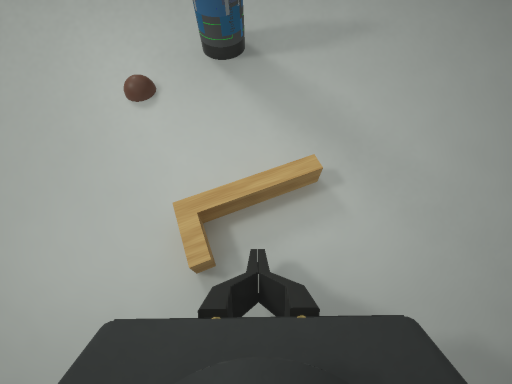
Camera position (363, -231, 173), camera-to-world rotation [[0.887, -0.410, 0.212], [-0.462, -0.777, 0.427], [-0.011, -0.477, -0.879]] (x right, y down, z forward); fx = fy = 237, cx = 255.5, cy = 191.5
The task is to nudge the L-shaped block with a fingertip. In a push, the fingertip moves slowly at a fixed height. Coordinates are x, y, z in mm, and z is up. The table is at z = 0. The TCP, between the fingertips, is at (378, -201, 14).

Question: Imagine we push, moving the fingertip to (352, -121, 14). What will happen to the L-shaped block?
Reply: It slides, and turns clockwise by about 35° (seen from above).

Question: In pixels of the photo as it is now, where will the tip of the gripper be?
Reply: (179, 185)
